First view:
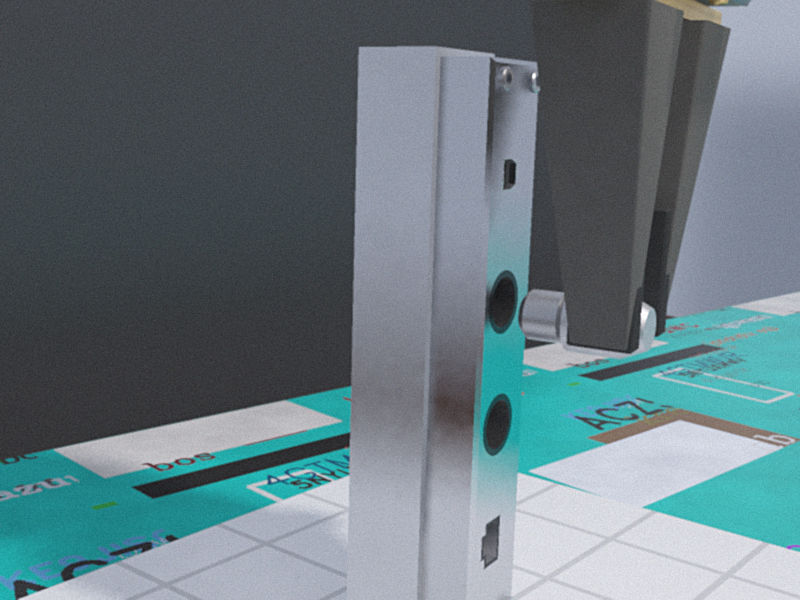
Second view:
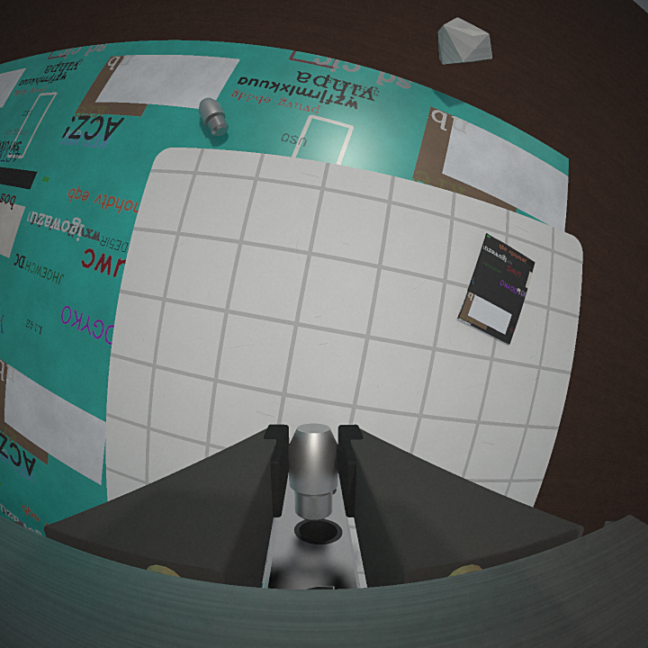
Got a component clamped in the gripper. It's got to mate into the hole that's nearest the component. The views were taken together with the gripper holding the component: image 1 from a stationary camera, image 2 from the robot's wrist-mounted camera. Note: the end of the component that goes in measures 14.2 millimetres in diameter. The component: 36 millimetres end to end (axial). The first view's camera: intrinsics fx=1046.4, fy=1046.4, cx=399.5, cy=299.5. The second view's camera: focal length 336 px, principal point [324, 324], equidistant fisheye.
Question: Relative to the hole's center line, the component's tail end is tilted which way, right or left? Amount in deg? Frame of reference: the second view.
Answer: left, 3 deg

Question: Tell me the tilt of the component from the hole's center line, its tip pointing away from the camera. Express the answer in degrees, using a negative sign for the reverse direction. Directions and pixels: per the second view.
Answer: 0

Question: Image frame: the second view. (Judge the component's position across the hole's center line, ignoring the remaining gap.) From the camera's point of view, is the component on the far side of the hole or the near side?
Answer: The far side
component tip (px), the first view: [524, 313]
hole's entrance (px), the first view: [503, 302]
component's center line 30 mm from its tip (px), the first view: [627, 326]
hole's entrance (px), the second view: [318, 530]
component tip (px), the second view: [313, 514]
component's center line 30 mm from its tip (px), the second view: [313, 444]
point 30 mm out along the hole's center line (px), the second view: [323, 462]
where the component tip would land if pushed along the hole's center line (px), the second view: [312, 526]
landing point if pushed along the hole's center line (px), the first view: [506, 310]

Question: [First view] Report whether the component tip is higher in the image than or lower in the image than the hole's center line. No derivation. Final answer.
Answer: lower

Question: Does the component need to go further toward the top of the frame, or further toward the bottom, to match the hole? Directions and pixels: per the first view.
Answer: Further toward the top

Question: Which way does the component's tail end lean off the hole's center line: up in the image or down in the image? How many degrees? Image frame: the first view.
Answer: 0 deg

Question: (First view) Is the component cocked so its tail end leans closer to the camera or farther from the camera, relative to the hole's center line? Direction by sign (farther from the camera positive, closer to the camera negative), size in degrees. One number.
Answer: 3

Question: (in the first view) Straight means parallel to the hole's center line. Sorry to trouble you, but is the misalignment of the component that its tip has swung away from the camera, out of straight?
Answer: No
